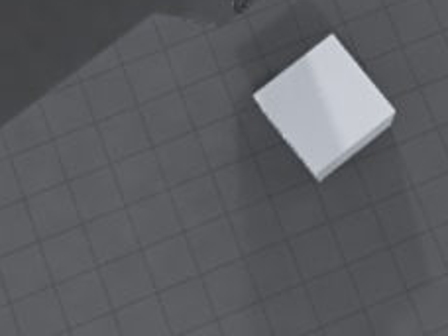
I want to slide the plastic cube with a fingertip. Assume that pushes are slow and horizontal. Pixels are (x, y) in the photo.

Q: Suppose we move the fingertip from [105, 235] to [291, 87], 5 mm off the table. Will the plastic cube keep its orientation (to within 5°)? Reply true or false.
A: false
